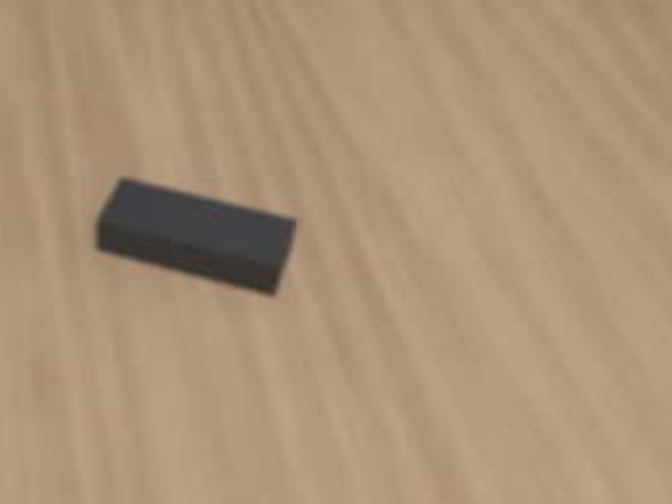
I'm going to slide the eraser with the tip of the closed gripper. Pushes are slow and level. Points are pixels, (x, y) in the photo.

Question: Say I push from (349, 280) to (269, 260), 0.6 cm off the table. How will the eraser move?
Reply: It slides along with almost no turn.
